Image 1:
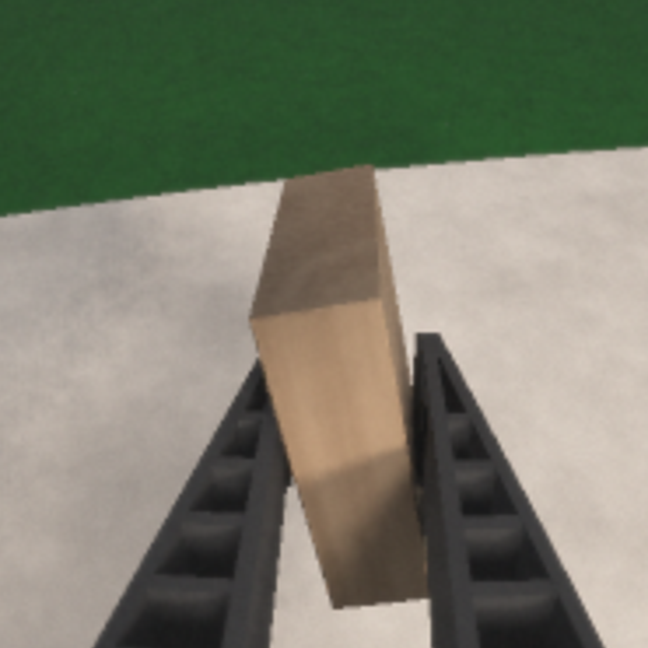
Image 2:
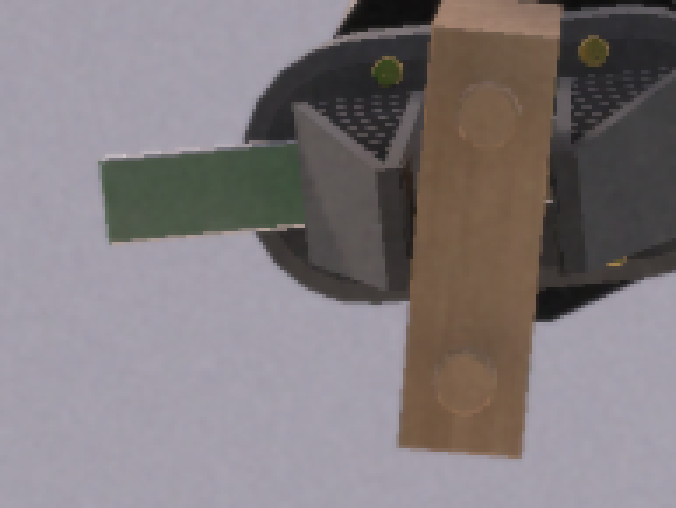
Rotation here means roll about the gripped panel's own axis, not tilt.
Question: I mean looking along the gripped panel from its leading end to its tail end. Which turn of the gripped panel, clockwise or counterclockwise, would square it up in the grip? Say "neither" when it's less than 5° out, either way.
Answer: counterclockwise
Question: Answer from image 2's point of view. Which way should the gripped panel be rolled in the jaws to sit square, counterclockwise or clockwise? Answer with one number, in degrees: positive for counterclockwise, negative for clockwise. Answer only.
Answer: +11
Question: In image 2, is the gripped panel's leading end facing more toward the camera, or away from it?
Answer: toward
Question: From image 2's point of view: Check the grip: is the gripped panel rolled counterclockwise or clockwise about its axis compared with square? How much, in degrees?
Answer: clockwise, 11°
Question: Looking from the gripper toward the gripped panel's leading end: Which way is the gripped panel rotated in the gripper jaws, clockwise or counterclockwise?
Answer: counterclockwise
